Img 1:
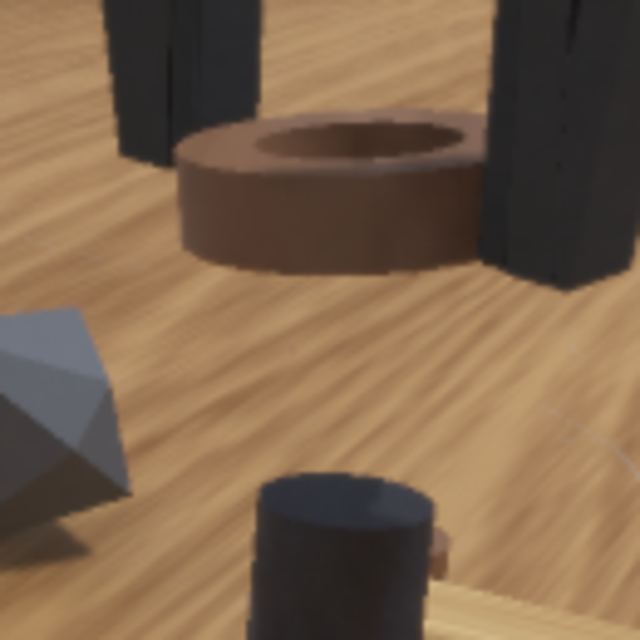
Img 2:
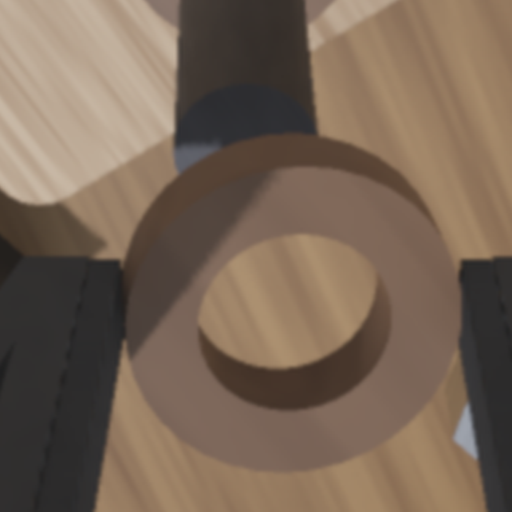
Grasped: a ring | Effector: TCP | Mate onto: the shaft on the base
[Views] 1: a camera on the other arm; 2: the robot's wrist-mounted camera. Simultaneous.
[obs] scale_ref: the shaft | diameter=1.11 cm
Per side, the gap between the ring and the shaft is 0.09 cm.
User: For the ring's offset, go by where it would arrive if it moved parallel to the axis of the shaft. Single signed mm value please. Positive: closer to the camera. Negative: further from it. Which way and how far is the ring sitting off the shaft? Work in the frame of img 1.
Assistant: -3.1
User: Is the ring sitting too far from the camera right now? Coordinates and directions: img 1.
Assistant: Yes
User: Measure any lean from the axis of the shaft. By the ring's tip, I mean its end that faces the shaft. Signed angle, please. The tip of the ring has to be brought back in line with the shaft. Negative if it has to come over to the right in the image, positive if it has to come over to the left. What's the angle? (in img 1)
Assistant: 7°
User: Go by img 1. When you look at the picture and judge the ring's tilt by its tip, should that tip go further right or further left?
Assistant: The tip should go further left.
